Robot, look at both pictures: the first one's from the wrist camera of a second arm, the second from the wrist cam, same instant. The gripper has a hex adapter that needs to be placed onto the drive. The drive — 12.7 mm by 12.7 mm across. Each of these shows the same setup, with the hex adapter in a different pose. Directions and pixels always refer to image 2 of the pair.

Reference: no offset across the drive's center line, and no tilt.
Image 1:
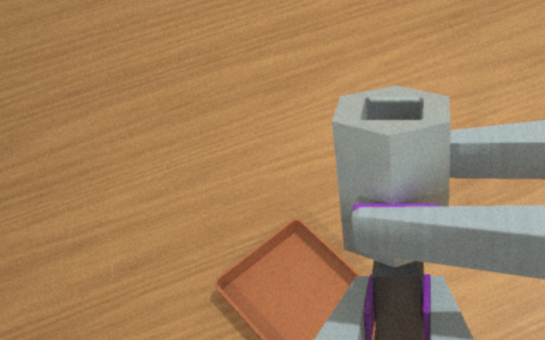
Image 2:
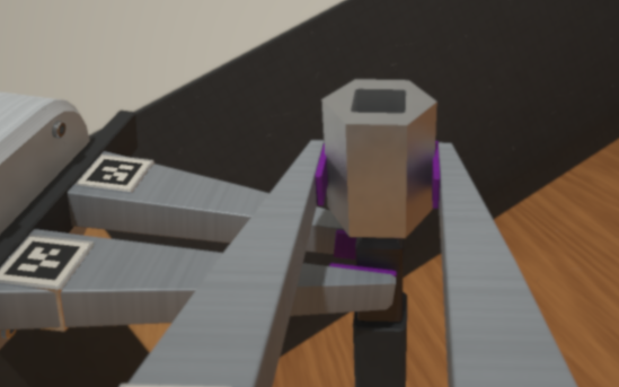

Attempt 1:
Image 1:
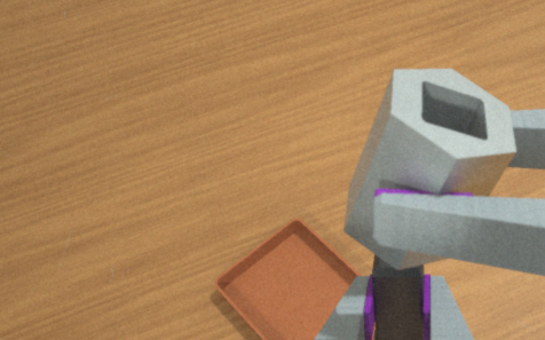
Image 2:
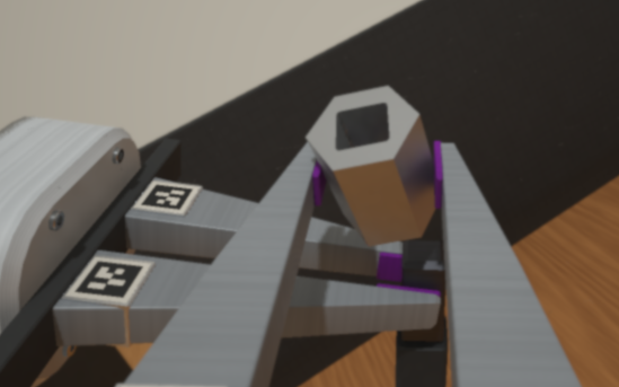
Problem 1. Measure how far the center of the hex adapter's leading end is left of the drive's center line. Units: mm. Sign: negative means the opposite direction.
9.2
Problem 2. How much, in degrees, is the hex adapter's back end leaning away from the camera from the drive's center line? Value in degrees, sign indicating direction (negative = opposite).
-21.4
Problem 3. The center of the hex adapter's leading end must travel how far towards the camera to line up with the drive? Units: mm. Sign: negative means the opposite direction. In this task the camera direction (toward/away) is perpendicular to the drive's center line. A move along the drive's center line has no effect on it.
-1.0

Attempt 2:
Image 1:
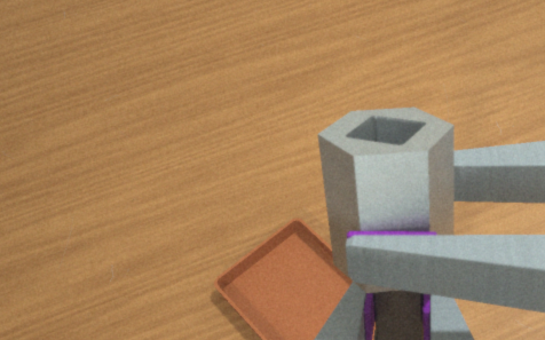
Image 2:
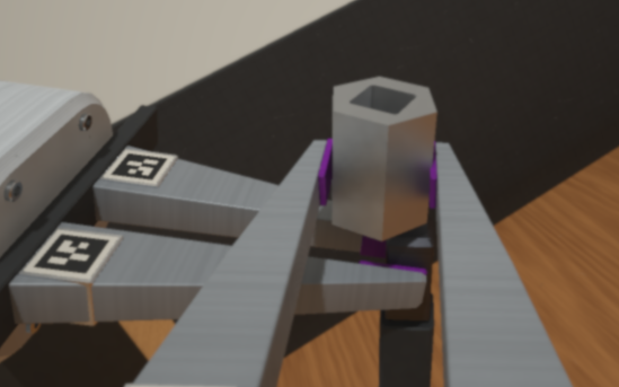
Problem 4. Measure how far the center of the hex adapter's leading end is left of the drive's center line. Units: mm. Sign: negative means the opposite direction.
8.9
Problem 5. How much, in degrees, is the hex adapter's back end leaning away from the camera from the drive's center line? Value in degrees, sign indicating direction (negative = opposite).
1.1
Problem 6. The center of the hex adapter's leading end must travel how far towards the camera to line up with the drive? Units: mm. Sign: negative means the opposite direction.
0.5

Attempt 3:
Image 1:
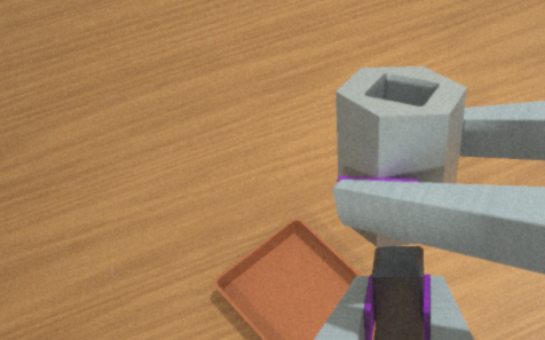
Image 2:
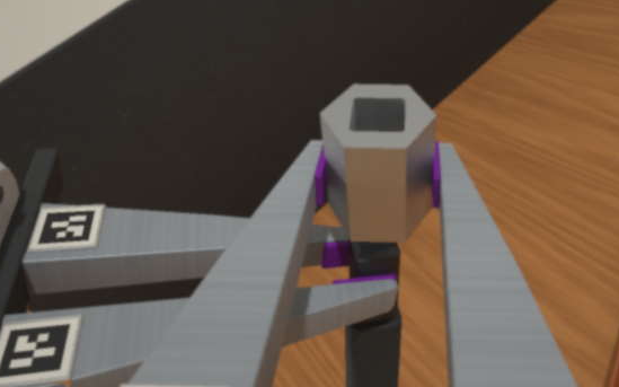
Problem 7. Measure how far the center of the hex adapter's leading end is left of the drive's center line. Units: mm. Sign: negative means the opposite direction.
-1.7
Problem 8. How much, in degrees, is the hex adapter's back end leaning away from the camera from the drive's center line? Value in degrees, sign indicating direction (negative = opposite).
-4.7
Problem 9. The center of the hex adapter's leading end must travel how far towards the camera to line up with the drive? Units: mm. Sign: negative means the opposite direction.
0.4
